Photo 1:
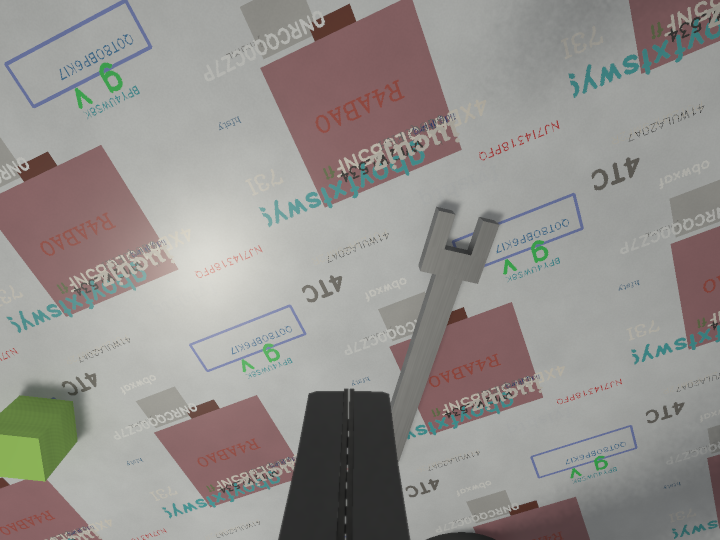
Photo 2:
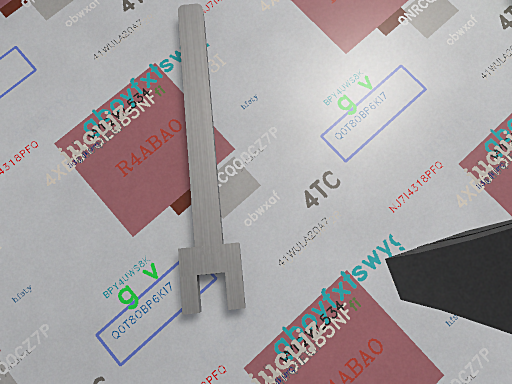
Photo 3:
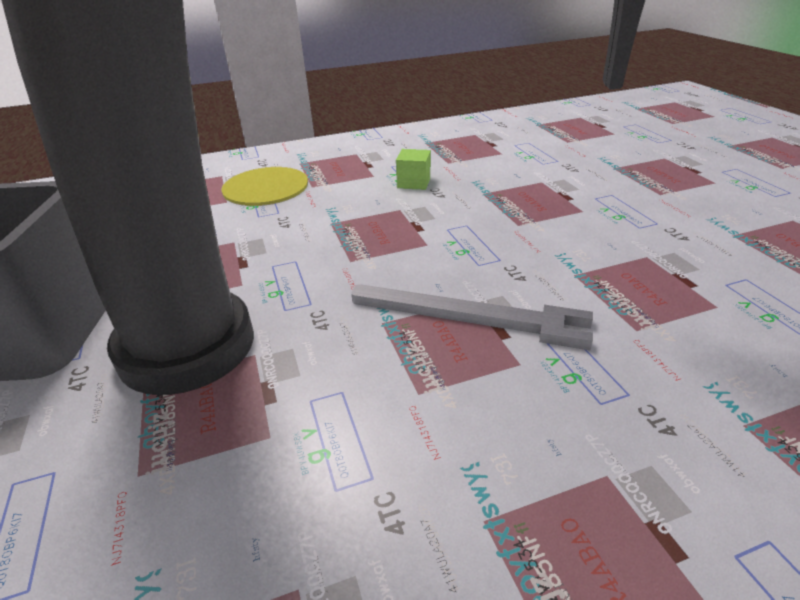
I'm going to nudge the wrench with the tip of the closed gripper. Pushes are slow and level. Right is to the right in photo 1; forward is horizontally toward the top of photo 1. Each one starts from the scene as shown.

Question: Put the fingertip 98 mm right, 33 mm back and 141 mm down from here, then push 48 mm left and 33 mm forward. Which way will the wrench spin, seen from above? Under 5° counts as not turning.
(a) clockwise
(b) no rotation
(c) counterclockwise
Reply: c

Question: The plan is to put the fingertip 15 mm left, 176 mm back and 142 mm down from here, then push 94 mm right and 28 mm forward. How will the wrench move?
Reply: It slides, and turns counterclockwise by about 30° (seen from above).

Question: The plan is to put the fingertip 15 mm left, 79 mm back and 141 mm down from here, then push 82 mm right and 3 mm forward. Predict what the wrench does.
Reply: It slides, and turns counterclockwise by about 25° (seen from above).

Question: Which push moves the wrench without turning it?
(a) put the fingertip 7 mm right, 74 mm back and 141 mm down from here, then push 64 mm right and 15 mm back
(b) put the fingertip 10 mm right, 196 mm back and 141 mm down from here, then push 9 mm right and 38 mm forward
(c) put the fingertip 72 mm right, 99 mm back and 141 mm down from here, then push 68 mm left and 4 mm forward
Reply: (b)

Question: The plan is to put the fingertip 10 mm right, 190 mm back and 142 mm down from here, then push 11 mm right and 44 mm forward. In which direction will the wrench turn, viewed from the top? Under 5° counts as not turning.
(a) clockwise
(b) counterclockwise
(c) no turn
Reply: c

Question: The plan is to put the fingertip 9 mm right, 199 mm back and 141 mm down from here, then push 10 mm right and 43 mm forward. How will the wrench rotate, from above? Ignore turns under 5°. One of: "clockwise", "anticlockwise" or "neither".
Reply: neither

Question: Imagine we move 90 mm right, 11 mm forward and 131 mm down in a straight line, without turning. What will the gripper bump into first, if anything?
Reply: Nothing

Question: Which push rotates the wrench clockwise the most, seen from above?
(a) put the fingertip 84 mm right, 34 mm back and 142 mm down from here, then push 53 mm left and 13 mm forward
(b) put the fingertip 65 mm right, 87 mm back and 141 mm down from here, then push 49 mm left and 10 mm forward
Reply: (b)

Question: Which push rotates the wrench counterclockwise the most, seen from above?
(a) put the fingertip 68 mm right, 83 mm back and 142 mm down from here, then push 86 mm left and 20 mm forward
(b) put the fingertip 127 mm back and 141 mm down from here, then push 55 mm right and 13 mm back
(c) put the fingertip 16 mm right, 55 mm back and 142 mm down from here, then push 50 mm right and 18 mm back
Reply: (b)
